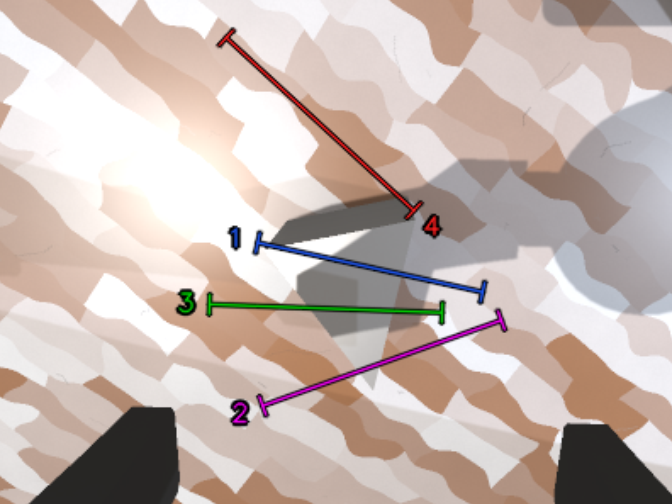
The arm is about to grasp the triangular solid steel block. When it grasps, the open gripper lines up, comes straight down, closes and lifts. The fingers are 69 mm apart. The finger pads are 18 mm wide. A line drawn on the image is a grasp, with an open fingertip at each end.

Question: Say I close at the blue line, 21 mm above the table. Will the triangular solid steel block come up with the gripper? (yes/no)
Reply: yes
